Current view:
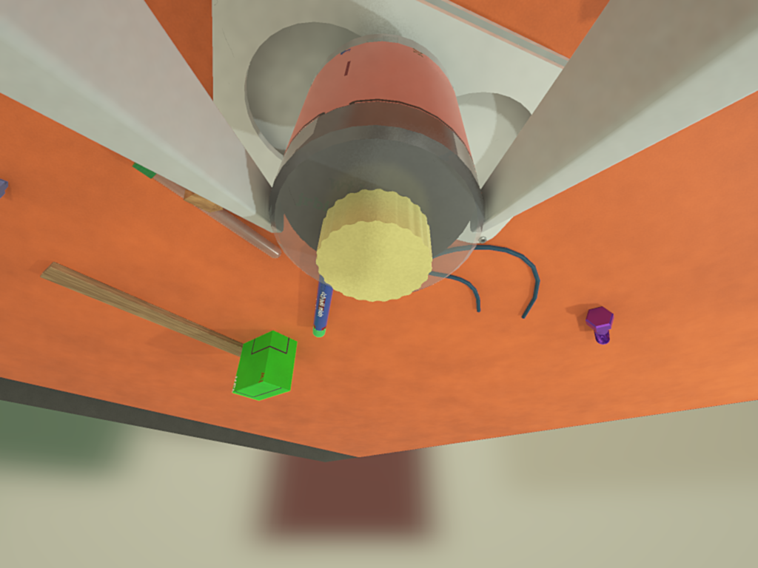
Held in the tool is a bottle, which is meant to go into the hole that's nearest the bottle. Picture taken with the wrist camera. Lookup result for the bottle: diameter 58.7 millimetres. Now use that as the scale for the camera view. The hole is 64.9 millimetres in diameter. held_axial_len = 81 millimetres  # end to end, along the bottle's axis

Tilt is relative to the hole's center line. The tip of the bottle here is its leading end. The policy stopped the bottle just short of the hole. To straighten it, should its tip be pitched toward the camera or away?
Its tip should be pitched toward the camera.
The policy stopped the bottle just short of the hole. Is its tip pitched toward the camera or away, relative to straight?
Its tip is pitched away from the camera.
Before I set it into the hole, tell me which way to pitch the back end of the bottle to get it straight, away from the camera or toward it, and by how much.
Away from the camera by 5°
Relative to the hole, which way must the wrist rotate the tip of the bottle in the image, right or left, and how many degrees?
Left, 3 degrees
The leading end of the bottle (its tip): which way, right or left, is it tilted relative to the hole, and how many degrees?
Right, 3°
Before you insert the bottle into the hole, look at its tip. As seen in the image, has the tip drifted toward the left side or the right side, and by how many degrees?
The right side, 3 degrees
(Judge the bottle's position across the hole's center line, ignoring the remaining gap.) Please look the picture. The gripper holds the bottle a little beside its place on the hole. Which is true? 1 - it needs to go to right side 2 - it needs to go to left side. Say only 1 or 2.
2
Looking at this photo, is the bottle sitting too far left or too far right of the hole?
It's sitting too far right.
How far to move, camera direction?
5 mm away from the camera.
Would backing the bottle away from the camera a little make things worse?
No
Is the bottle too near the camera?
Yes
